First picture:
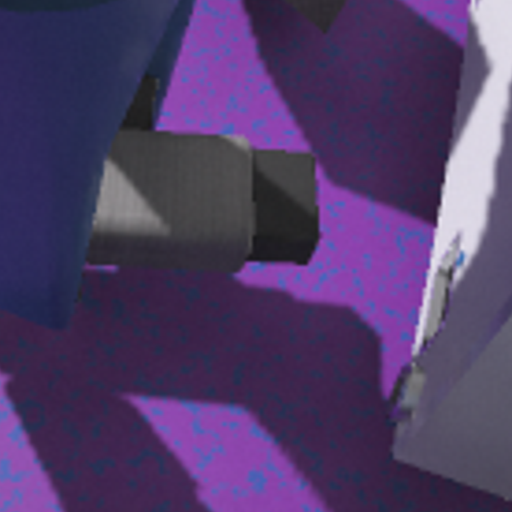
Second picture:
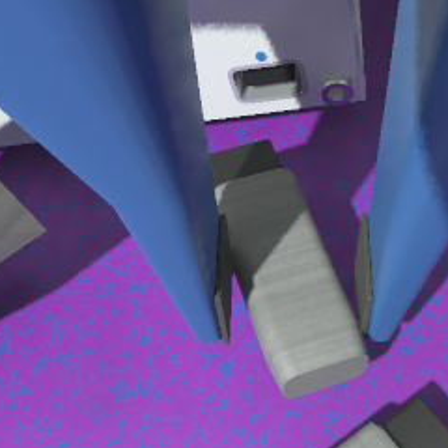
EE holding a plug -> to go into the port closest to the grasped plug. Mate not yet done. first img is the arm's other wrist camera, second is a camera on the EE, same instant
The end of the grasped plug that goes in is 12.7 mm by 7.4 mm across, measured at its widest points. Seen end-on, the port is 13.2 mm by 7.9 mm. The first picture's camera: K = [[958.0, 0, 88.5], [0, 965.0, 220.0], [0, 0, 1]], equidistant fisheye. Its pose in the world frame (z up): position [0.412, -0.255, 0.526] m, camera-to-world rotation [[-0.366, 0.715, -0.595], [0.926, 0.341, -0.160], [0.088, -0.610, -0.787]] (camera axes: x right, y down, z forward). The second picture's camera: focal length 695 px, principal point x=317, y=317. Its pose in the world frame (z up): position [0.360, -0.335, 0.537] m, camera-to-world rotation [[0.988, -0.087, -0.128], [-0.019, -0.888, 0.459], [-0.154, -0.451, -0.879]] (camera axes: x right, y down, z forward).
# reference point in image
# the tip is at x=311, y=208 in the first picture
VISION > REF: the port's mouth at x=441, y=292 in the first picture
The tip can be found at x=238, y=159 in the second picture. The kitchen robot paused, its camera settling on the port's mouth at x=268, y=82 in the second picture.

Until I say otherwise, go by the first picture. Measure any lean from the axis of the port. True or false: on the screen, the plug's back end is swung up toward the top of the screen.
False
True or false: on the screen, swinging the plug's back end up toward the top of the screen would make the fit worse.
False
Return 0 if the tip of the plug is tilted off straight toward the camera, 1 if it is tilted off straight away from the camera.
1
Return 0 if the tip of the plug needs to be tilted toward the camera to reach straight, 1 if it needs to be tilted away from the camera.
0
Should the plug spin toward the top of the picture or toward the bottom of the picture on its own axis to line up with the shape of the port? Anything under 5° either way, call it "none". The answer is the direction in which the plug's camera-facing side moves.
Up
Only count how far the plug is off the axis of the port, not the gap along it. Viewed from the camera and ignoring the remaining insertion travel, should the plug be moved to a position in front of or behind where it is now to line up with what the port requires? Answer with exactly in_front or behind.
in_front
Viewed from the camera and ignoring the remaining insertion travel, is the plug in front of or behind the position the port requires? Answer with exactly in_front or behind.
behind
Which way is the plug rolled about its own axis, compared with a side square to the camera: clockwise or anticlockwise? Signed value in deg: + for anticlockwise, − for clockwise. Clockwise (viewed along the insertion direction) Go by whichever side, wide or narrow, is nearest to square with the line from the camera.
30
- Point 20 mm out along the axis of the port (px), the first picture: x=288, y=235
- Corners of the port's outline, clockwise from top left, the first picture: x=460, y=232, x=446, y=317, x=421, y=353, x=437, y=270
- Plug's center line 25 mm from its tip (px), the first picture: x=110, y=196
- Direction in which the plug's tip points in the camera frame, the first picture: [1.00, 0.06, 0.00]
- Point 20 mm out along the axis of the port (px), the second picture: x=267, y=161
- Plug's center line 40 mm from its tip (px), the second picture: x=311, y=341
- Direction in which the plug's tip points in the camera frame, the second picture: [-0.34, -0.84, 0.42]
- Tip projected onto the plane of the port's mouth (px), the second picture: x=241, y=86
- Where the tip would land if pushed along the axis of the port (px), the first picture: x=446, y=259
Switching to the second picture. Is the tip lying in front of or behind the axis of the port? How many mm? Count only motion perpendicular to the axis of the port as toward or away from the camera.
Behind, 1.6 mm
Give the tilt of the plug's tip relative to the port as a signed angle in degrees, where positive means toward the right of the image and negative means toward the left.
-19°
